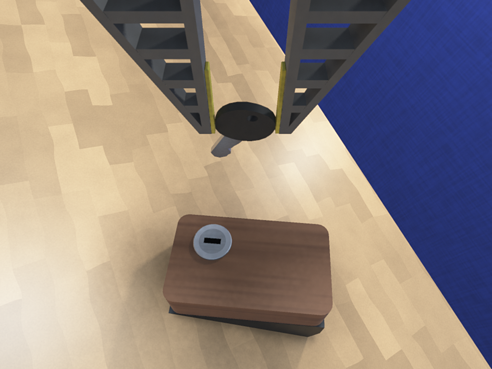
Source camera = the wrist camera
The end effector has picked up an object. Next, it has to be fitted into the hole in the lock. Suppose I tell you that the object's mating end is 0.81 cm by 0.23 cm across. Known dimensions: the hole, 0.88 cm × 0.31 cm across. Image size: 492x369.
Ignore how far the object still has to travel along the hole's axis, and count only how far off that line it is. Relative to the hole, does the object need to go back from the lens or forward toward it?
Forward toward the lens, 19.9 mm.
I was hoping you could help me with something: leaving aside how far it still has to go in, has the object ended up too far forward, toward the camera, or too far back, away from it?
back
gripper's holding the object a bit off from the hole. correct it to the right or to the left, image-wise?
to the left
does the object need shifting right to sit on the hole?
no
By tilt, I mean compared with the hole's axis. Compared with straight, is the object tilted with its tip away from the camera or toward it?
It's tilted with its tip away from the camera.
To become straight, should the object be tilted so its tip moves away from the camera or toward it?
It should be tilted so its tip moves toward the camera.
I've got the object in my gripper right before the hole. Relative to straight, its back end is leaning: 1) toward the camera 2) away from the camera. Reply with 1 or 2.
1
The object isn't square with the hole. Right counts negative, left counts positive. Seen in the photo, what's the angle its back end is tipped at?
-21°
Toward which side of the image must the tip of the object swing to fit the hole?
Right
